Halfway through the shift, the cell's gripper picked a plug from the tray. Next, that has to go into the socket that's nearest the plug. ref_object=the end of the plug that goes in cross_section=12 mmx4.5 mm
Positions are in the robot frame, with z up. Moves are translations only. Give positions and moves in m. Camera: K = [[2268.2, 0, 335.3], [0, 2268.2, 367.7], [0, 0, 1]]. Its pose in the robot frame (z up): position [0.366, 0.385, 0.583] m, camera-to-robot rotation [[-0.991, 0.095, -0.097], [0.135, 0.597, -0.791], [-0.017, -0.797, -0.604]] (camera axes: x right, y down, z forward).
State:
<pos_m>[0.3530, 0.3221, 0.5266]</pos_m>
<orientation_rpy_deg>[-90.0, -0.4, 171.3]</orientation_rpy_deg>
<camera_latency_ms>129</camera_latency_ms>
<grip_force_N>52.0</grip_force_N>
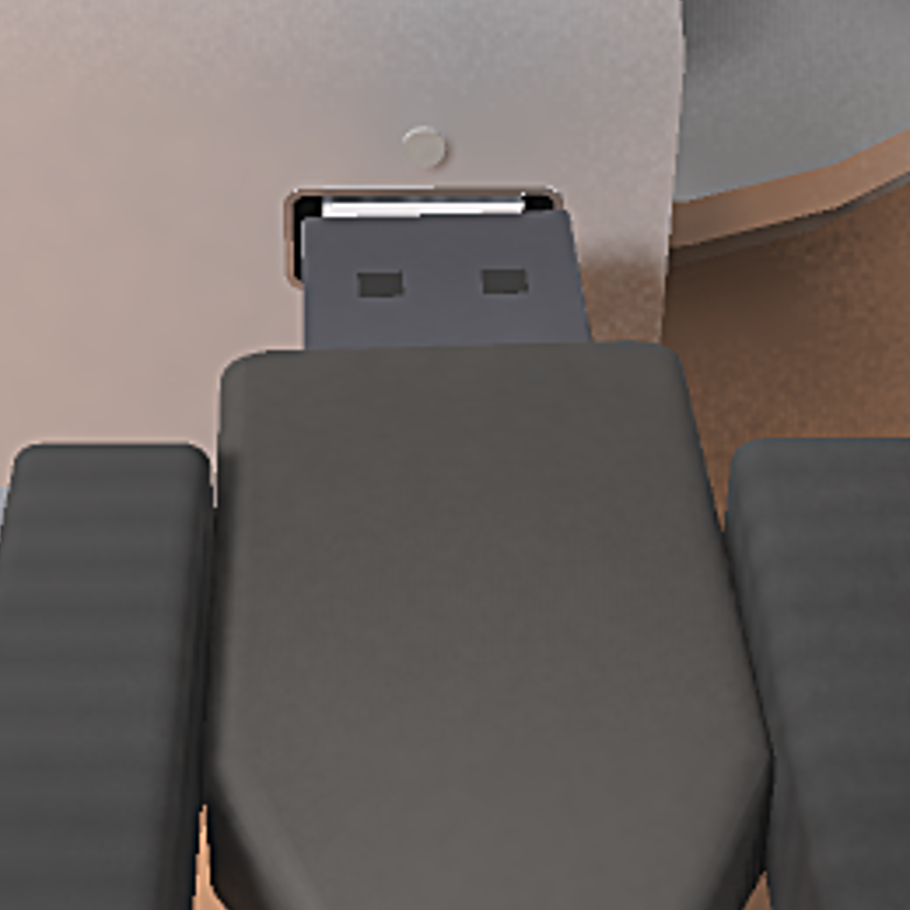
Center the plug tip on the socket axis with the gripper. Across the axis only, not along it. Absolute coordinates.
[0.3534, 0.3220, 0.5228]
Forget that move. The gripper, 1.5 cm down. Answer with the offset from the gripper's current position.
[0.0000, 0.0000, -0.0150]
